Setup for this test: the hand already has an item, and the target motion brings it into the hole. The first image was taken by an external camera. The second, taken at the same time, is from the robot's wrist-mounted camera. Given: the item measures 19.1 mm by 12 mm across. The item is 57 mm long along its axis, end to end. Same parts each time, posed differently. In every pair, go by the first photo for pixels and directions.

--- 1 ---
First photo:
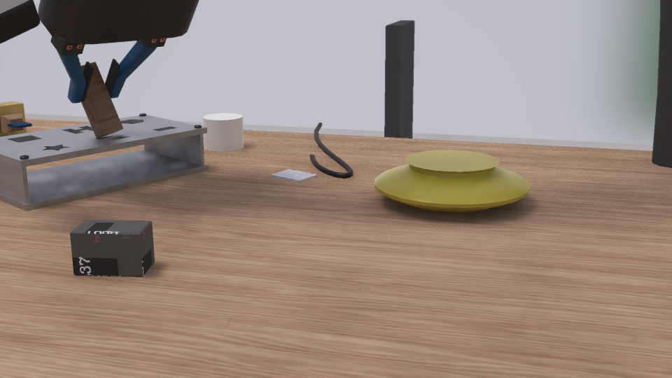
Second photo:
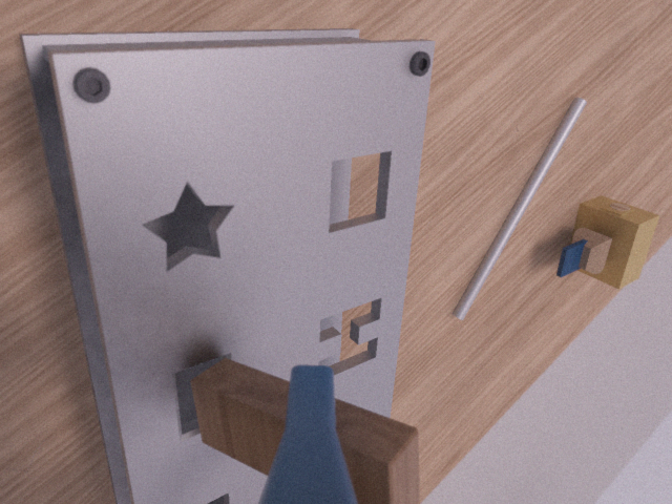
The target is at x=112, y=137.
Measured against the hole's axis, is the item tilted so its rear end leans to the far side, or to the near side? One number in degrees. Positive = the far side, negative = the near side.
13
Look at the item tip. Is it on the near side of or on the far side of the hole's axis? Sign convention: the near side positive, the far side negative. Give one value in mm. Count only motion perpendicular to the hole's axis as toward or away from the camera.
0.4
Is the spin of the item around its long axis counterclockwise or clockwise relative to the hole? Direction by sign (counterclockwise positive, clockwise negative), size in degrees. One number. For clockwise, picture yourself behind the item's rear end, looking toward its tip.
0
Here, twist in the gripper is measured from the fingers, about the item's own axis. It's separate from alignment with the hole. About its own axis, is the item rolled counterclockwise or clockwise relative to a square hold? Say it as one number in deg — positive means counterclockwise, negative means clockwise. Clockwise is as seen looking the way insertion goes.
-2

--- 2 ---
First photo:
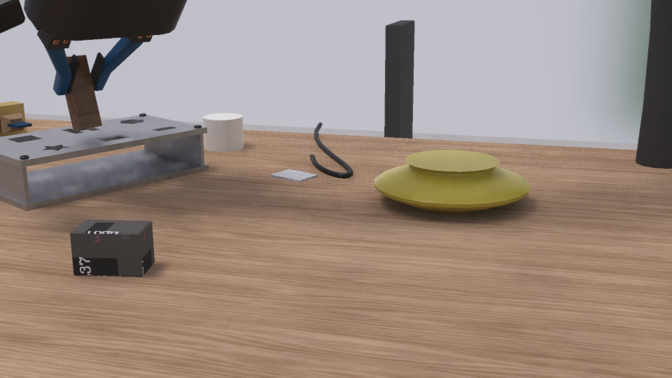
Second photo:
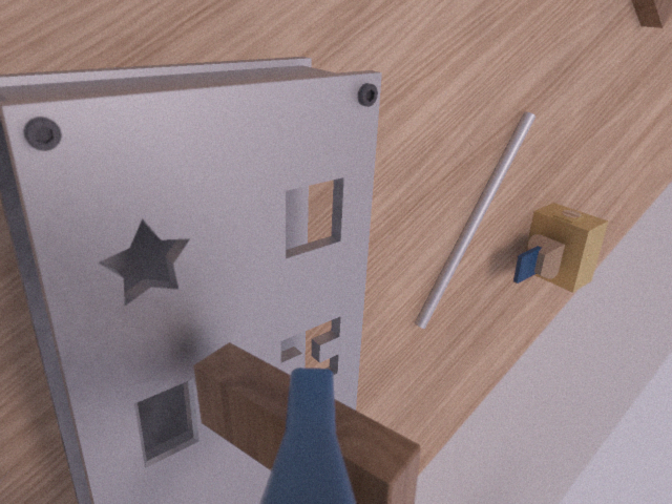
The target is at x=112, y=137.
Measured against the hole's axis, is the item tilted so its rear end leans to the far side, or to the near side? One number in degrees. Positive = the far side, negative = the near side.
12
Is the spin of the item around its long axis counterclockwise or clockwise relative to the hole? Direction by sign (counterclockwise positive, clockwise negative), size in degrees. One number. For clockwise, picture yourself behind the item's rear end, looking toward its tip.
2
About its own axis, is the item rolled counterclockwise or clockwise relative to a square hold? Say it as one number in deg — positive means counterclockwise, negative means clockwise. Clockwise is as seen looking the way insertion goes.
1

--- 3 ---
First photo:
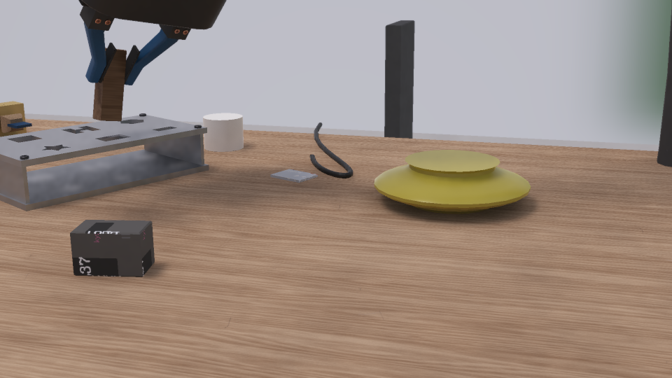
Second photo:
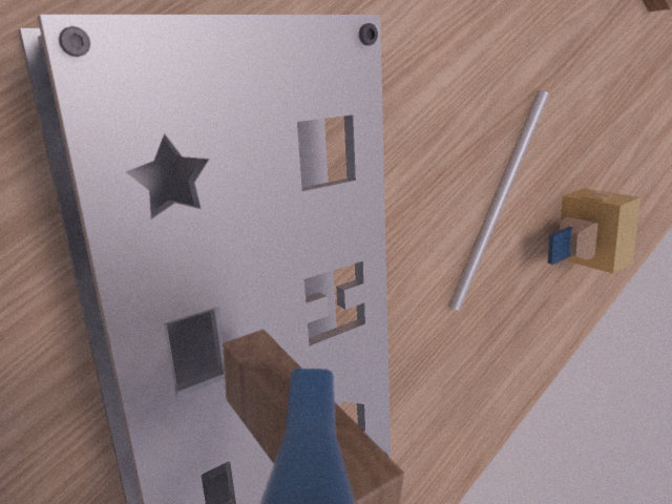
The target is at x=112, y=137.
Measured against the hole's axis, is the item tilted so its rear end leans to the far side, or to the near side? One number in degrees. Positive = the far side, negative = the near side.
5
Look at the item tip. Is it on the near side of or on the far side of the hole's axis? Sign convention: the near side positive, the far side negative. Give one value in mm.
-7.0
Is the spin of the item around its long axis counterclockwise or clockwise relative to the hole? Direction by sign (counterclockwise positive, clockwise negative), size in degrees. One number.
0
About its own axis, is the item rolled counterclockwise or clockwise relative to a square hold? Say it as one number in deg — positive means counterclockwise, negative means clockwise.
0

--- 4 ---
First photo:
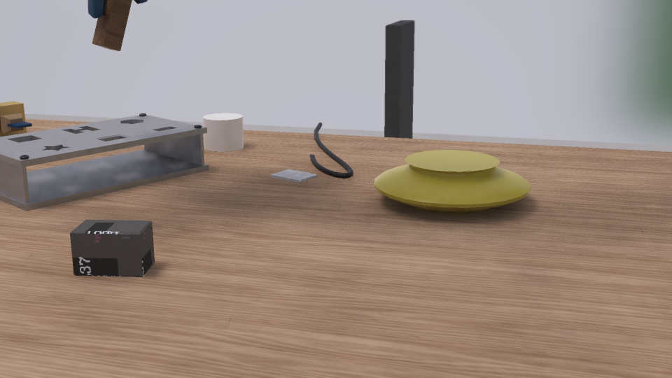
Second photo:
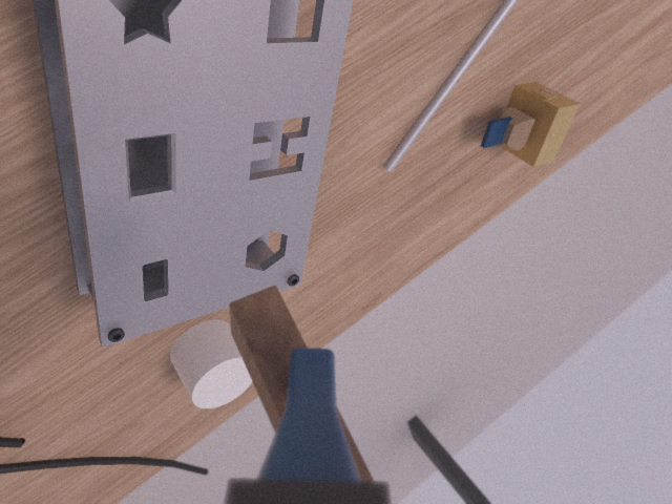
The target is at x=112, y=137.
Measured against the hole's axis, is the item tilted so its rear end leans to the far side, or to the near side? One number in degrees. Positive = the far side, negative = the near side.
9
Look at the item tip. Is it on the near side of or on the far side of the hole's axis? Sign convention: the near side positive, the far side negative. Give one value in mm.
0.6
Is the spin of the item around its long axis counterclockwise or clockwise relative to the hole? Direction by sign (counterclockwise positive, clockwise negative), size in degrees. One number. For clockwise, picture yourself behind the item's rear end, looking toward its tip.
13
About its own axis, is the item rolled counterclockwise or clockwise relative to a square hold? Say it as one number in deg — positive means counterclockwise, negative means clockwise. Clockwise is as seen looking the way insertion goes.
13

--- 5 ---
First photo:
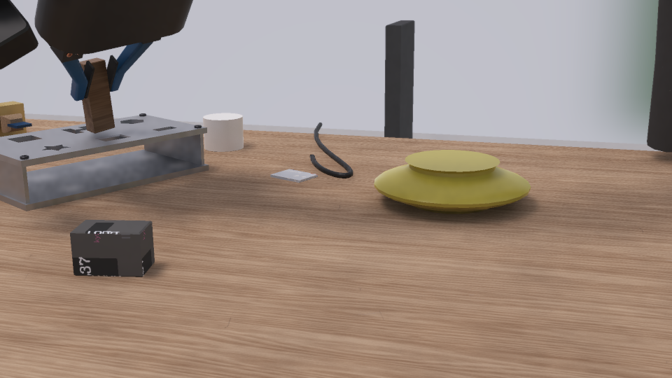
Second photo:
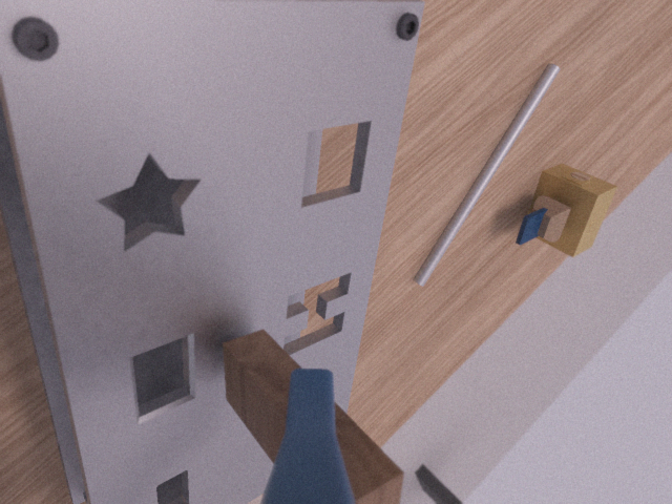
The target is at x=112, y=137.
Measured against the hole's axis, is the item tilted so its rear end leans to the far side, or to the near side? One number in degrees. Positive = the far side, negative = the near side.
-7
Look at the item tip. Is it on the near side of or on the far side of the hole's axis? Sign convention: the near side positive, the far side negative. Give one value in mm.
-19.0
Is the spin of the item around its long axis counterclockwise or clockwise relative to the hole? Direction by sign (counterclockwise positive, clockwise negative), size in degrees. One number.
0
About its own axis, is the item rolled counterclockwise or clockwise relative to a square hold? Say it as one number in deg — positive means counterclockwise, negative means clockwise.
0

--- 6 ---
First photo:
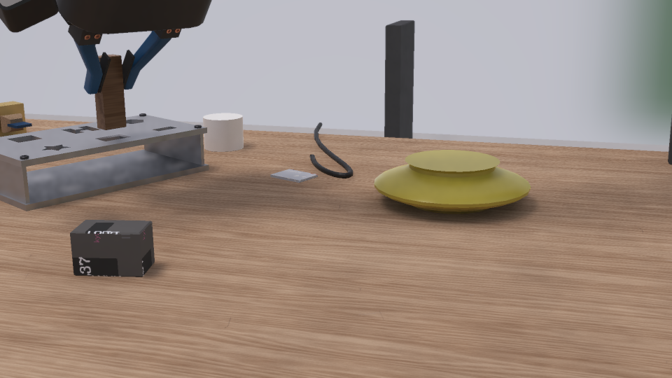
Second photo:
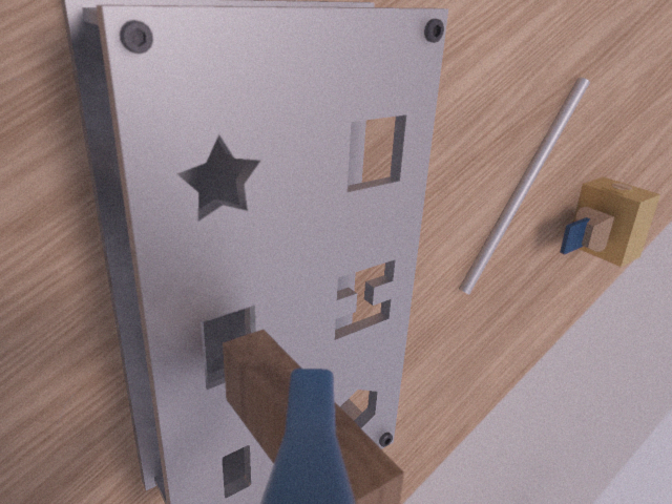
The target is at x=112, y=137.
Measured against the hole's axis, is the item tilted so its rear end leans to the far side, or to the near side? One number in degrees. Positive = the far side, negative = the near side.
0
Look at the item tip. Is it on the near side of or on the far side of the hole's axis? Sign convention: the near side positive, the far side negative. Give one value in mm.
0.0
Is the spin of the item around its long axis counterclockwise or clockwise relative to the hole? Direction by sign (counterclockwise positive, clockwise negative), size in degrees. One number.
0
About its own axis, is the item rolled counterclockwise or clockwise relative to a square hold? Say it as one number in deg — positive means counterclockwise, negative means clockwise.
0
